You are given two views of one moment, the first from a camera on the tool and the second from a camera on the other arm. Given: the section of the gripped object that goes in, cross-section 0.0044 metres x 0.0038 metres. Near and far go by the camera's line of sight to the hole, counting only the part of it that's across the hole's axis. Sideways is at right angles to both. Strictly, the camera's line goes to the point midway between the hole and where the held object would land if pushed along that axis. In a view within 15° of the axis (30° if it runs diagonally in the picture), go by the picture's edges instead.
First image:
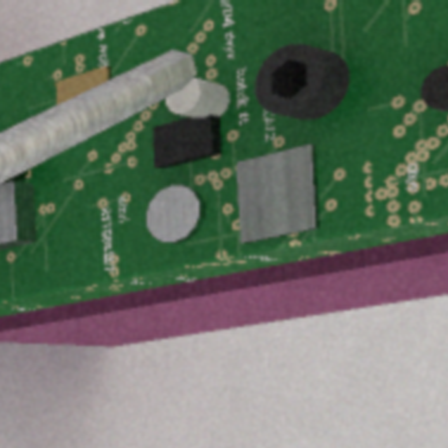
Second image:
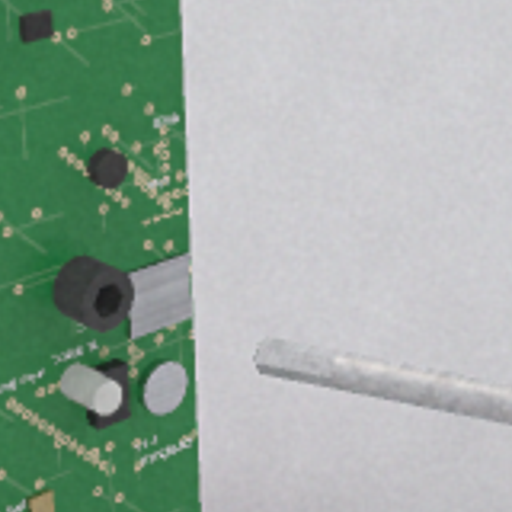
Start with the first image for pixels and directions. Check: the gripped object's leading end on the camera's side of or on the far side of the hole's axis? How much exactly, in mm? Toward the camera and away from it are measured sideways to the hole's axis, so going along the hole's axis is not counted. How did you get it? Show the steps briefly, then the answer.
The first image: leading end at [178, 69], hole at [289, 79]
The second image: leading end at [261, 354], hole at [108, 300]
Let g be the gap along the axis, d the offset away from the first image's camera, and s the offset downward in the first image
s ≈ 1.8 mm
In the first image it looks 10.9 mm out along the axis: 0.47 g + 0.88 d - 0.01 s = 10.9
In the second image it looks 18.8 mm out along the axis: 0.68 g + 0.1 d + 0.73 s = 18.8
Solving: g = 25.9 mm, d = -1.4 mm
Final answer: Camera's side, 1.4 mm
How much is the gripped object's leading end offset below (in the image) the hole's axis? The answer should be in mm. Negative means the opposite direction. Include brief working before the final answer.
Leading end at [178, 69], hole at [289, 79]
Gap along the axis ≈ 26.1 mm
Pushed straight in, it lands at [295, 97]
Its miss has a component of 16.3 px down in the image
Scale that way ≈ 9.21 px/mm
Offset = 16.3 / 9.21 = 1.8 mm
Final answer: 1.8
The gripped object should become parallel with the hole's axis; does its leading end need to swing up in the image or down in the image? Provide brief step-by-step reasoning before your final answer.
Leading end at [178, 69]
30 mm back along its center line: [34, 141]
If it were straight, that would be at [14, 29]
The difference has a component of 102.9 px down in the image
At about 10.92 px/mm, that's 102.9 / 10.92 = 9.4 mm
Its back end leans asin(9.4 / 30) = 18° that way, so its leading end points up in the image
Final answer: Down
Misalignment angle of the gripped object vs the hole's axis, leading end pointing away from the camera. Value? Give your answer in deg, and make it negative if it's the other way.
11
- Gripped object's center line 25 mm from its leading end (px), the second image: [462, 394]
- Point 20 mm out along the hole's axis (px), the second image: [212, 349]
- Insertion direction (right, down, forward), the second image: [-0.63, -0.22, 0.75]
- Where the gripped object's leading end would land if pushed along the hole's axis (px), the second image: [123, 290]
